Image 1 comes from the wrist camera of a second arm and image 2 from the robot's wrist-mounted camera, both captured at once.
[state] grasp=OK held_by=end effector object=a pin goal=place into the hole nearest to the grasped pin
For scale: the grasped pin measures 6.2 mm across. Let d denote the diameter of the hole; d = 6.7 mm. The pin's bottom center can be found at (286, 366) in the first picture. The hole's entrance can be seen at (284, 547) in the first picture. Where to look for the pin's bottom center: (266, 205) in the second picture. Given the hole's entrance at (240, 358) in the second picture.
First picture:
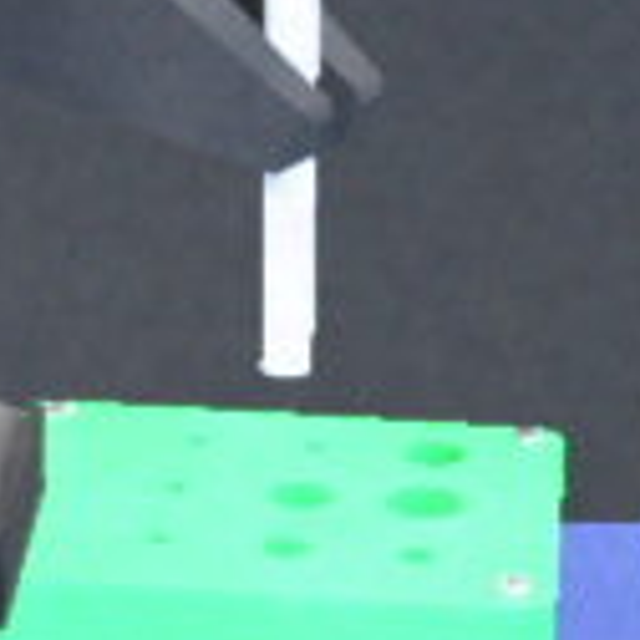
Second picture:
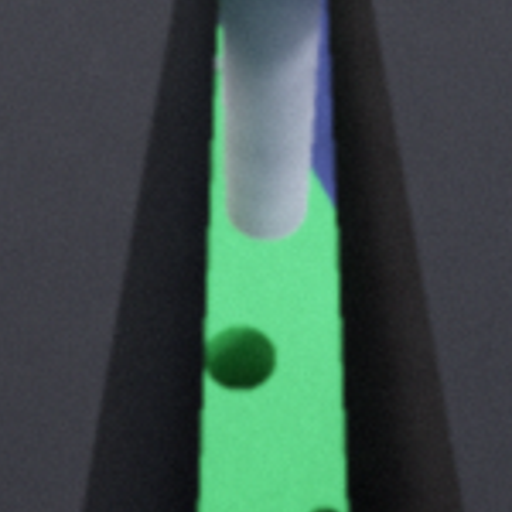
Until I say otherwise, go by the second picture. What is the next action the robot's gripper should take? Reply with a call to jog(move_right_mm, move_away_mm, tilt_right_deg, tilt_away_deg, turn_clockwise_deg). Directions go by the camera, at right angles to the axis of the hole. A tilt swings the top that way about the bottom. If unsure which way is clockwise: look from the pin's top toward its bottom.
jog(-2.5, -1.3, -1, -1, 0)
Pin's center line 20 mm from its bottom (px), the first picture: (288, 220)
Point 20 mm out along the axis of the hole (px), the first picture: (286, 409)
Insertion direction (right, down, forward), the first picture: [-0.02, 0.92, 0.39]
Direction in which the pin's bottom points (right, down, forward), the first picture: [-0.02, 0.92, 0.40]
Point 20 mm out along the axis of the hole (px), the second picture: (235, 262)
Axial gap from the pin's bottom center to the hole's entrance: 27 mm
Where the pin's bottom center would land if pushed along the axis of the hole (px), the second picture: (267, 344)
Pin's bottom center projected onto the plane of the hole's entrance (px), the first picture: (283, 555)
